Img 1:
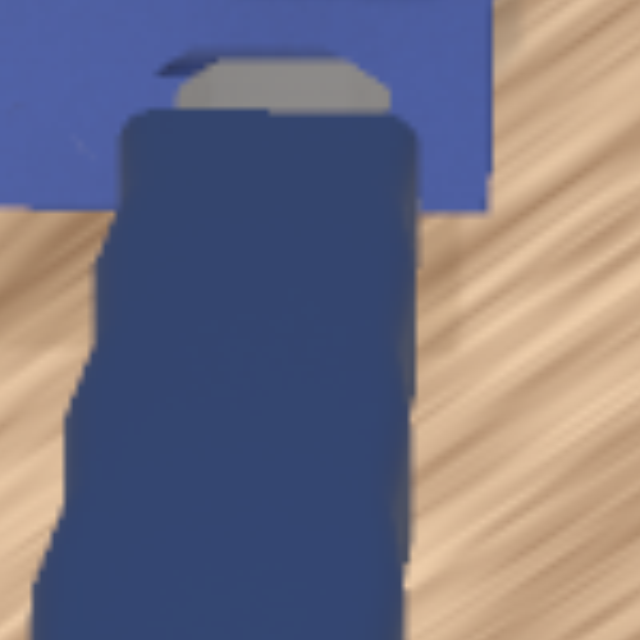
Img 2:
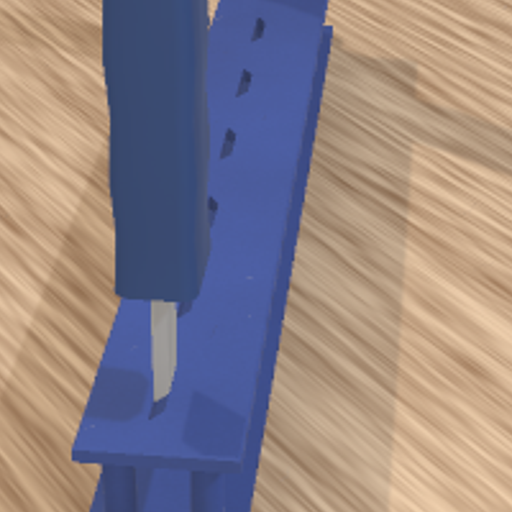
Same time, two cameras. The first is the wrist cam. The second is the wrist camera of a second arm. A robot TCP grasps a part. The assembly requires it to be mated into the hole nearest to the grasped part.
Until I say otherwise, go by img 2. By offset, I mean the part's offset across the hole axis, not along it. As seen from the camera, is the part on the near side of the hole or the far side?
near
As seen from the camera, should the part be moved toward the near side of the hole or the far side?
far
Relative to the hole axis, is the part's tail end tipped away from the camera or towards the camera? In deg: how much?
0.0°
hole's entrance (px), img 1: (260, 62)
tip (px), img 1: (284, 73)
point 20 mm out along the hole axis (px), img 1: (244, 201)
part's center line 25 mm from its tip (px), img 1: (264, 255)
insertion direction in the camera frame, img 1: [0.01, -0.59, 0.81]
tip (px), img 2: (167, 377)
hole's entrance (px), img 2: (162, 393)
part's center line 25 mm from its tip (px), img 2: (162, 223)
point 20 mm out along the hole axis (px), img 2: (158, 275)
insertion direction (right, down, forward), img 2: [-0.01, 0.76, 0.65]
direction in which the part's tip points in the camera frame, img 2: [-0.01, 0.76, 0.65]
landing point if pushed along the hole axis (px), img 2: (167, 400)
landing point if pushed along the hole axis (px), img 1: (286, 47)
